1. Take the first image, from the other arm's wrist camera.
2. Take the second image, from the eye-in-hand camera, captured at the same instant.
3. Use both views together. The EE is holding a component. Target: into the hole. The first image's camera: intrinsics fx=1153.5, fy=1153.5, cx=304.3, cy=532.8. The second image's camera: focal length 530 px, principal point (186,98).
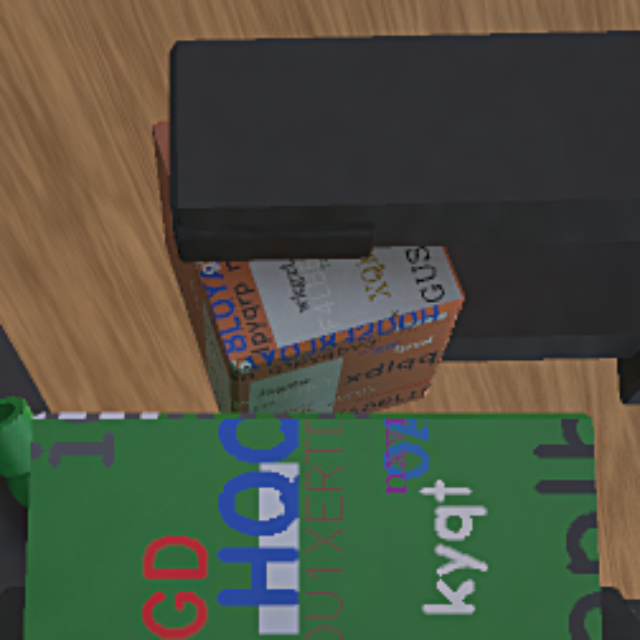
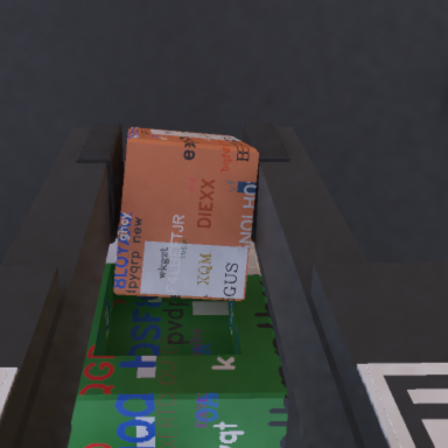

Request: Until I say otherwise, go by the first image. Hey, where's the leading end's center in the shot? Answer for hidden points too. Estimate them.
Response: (340,384)

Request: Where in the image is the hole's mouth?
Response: (320,465)

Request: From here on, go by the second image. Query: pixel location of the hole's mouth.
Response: (168,303)

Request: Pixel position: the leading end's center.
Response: (174,275)

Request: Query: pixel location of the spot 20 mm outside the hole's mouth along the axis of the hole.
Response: (168,247)

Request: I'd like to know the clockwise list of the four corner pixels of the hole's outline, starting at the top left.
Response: (110,263), (228,262), (241,354), (93,356)

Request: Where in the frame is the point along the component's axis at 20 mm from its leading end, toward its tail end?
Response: (180,206)

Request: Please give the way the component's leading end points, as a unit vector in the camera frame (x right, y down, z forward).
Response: [-0.10, 1.00, 0.02]

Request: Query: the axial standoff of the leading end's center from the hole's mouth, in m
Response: 0.0128

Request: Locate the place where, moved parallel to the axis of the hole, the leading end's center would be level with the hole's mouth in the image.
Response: (174,311)

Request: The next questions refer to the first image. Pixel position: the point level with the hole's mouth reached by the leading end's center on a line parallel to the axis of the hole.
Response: (341,468)

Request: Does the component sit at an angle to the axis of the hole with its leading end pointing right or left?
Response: Right

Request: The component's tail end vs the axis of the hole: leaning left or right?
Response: Left

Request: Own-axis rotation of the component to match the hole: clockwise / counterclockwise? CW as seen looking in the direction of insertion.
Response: Clockwise

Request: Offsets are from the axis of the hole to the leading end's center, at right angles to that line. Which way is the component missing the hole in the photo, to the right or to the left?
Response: It's missing it to the right.

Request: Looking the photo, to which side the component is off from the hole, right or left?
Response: Right

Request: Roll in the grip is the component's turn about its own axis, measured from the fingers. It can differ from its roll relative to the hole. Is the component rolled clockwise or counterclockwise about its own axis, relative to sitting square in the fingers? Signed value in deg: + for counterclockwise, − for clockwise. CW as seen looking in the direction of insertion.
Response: 5

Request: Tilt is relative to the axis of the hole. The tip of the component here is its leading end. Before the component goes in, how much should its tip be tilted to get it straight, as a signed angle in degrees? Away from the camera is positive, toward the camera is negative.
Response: +6°

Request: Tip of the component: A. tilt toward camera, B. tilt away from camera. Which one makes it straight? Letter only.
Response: B

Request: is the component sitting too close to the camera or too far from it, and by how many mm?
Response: too far from the camera, 1.8 mm

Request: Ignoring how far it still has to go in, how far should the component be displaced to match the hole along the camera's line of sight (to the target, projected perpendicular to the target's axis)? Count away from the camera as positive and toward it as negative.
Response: -1.8 mm

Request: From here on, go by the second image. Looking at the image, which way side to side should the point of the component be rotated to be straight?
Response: Right

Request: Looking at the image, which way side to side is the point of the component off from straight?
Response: Left
